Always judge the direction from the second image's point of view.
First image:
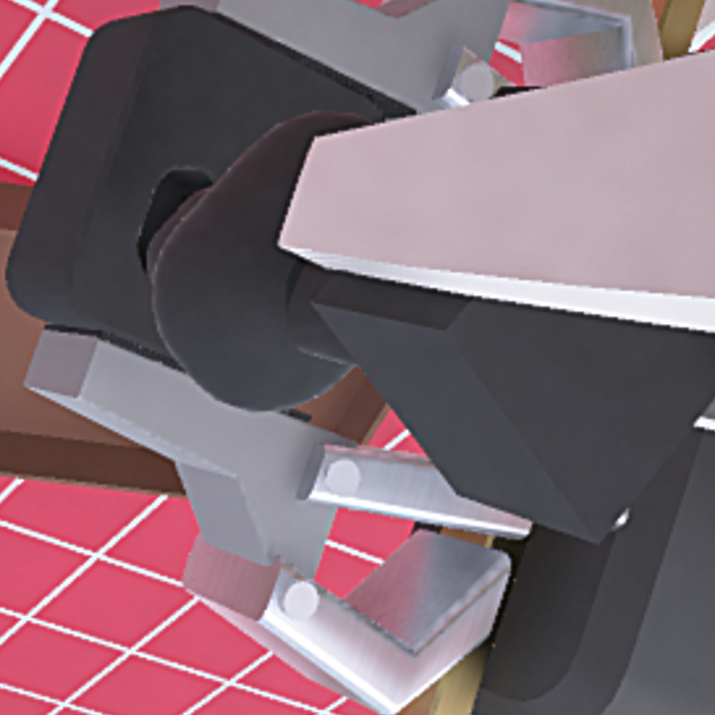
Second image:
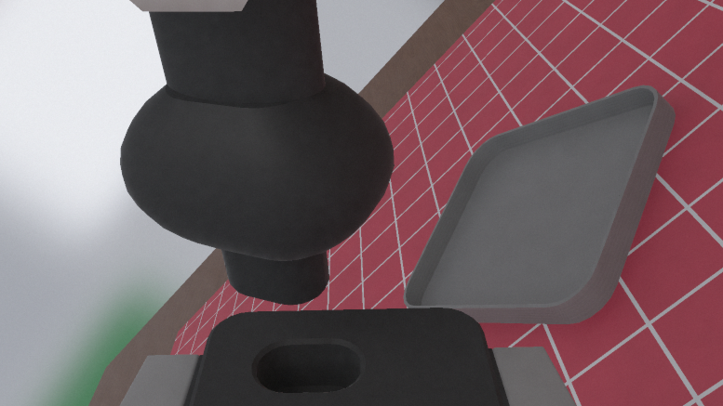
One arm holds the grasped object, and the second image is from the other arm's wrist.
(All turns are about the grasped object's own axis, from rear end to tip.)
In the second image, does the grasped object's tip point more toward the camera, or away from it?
Away
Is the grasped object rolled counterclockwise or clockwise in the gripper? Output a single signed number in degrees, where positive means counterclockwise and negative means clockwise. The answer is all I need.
-24
